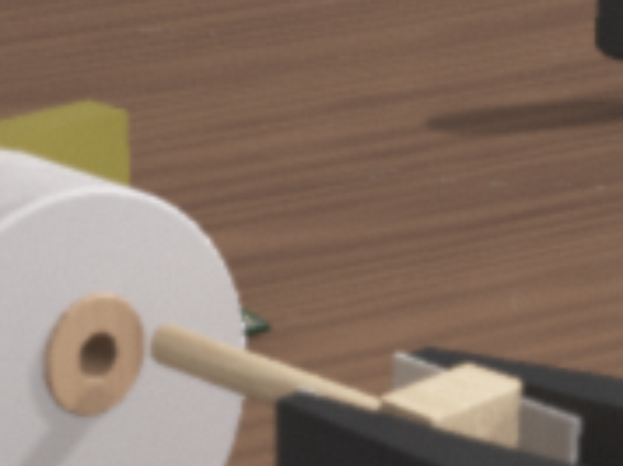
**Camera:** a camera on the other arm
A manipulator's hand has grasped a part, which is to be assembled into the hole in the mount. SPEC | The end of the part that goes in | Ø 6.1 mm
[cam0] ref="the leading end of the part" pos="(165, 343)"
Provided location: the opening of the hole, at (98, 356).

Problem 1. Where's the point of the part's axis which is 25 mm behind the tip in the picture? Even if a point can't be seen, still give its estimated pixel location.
(281, 387)
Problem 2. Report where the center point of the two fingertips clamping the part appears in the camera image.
(346, 420)
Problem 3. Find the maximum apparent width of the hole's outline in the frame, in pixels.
49 px
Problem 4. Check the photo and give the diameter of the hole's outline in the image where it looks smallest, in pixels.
37 px
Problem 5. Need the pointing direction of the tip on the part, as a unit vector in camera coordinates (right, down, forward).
[-0.66, -0.35, 0.66]
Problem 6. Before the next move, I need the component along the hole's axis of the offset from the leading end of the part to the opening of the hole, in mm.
4.0 mm
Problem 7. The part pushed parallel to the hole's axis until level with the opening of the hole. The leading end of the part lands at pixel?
(148, 337)
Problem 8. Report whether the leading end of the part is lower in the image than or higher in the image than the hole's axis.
higher
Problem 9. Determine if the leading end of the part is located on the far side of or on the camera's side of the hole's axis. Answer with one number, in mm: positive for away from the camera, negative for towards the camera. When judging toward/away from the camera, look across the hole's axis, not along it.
7.8
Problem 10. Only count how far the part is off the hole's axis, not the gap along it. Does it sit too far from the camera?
Yes.
